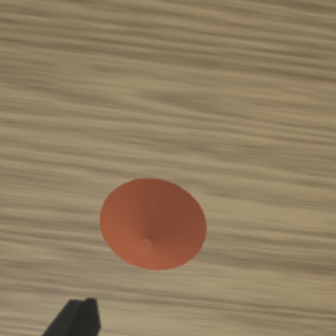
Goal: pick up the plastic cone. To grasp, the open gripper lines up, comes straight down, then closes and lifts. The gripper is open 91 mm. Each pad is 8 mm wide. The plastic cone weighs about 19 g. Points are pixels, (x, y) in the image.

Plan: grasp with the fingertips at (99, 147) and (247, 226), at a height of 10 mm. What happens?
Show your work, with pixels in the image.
Way in: clear.
Between the pads: nothing. They close 9 mm short of it.
Answer: The fingers miss it, and close on air.
